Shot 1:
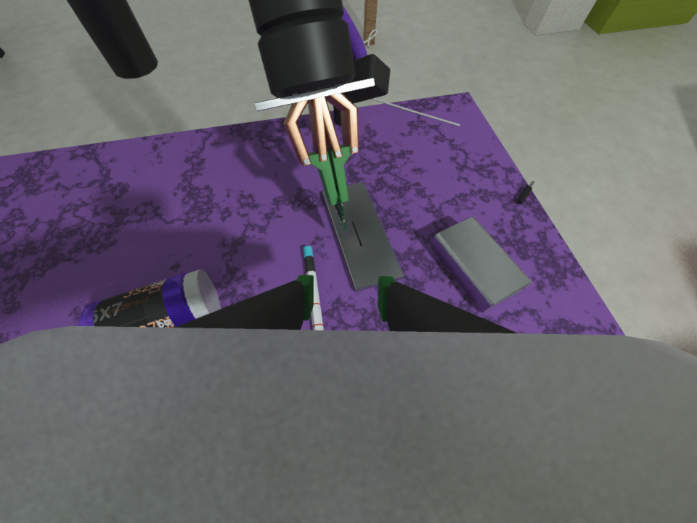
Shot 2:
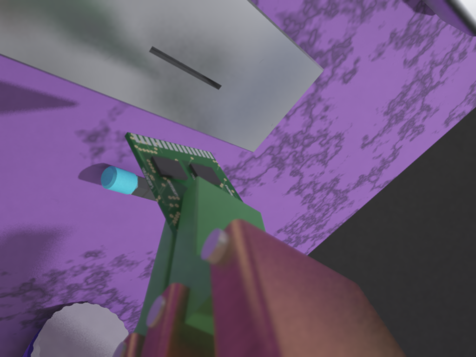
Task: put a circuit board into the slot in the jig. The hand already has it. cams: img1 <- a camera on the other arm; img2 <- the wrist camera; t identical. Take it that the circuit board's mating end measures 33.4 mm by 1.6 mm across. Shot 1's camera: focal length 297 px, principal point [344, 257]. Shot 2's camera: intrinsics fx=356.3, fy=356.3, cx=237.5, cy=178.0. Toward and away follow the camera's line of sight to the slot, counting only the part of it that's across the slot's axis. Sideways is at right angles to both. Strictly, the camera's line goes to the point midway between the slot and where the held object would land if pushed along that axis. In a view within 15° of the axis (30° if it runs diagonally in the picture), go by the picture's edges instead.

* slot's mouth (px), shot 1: [356, 233]
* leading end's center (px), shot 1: [339, 216]
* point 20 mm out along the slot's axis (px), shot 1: [357, 223]
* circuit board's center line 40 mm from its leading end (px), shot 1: [336, 192]
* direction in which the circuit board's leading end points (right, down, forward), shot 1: [0.05, 0.43, 0.90]
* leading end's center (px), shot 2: [172, 144]
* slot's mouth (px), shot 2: [189, 70]
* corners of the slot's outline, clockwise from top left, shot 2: [152, 46], [221, 85], [218, 90], [148, 51]
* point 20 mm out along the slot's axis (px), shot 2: [214, 102]
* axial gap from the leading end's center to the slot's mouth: 25.6 mm
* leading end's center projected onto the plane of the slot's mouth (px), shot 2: [143, 98]
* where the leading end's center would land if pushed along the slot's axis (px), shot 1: [340, 230]
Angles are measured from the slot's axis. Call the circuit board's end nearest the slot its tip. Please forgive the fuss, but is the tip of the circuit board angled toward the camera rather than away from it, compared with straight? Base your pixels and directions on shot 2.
Yes
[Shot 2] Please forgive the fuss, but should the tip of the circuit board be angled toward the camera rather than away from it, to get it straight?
No
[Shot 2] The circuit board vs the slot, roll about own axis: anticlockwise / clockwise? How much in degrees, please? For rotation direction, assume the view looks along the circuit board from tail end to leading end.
anticlockwise, 3°
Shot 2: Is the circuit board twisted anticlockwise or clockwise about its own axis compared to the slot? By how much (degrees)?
anticlockwise, 3°
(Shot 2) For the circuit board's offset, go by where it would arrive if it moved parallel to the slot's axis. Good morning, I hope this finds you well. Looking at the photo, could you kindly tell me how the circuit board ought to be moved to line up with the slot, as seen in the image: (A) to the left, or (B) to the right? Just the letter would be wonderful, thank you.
B
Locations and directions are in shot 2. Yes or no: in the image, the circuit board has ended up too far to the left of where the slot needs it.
Yes
